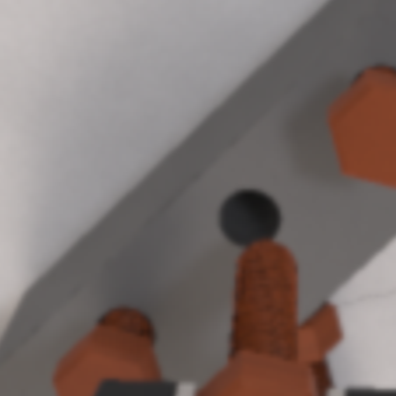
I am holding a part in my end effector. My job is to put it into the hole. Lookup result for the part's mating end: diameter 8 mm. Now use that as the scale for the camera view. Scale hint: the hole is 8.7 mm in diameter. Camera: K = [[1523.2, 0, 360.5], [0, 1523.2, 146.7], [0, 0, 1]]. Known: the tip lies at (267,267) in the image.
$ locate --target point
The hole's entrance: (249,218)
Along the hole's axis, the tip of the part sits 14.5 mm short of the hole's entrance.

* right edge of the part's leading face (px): (296,271)
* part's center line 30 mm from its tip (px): (262,372)
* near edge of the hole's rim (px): (254,189)
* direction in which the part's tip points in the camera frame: [-0.04, -0.31, 0.95]
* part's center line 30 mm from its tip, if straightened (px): (253,372)
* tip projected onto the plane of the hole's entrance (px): (272,227)
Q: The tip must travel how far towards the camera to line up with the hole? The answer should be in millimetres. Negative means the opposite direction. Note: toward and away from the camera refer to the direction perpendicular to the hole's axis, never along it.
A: +0.7
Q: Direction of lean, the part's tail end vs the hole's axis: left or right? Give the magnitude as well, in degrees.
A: right, 1.9 deg
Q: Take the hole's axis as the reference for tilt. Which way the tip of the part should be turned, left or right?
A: It should be turned to the right.
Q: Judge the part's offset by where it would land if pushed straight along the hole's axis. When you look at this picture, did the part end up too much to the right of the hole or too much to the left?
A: right
